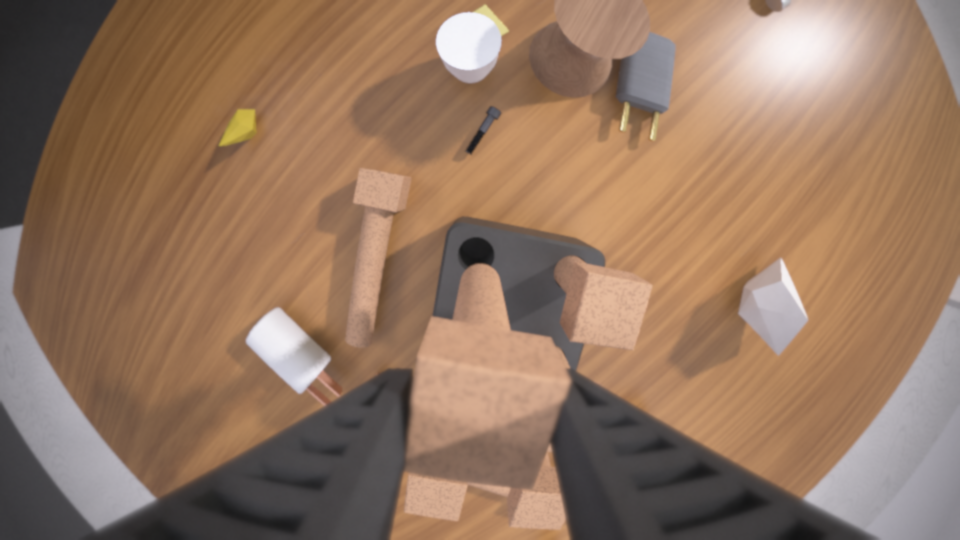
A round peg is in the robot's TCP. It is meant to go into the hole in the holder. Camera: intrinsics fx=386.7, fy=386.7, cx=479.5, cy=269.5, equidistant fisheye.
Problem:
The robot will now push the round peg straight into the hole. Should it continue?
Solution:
Not yet. Shift the round peg 2 mm left and 7 mm toward the top of the picture. Then slide it straight in.
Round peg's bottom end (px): (480, 283)
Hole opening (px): (476, 255)
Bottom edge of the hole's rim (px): (476, 273)
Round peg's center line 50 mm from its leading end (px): (480, 327)
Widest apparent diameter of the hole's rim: 37 px
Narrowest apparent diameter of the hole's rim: 36 px
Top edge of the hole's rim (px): (476, 237)
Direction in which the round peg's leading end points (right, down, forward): [0.00, -0.21, 0.98]
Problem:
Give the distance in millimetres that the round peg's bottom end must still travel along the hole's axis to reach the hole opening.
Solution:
Can't tell exactly when looking along the axis: about 11 to 30 mm. A look from the side would settle it.
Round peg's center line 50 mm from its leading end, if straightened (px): (480, 327)
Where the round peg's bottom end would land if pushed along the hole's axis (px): (480, 270)
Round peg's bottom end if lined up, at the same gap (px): (475, 266)
